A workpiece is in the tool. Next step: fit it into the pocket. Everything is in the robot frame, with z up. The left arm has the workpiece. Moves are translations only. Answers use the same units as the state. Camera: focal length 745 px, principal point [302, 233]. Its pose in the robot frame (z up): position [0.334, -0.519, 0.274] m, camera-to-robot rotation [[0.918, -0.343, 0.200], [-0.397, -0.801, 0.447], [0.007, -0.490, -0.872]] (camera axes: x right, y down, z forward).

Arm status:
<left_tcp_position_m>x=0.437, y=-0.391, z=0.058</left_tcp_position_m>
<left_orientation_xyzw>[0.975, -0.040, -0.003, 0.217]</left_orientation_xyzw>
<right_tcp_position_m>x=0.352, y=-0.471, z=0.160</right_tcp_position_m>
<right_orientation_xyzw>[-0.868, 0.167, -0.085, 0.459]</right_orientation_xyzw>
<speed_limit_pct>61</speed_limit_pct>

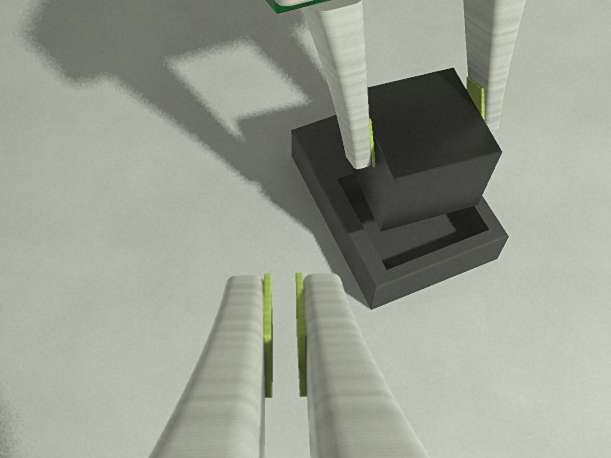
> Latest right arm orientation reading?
[-0.868, 0.167, -0.085, 0.459]

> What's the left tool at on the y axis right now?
-0.391

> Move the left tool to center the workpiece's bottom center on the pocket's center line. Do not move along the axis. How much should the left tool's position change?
x=0.001, y=-0.004, z=0.000

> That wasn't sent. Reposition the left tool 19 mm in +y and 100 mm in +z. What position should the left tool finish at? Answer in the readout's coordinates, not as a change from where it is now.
x=0.437, y=-0.372, z=0.158
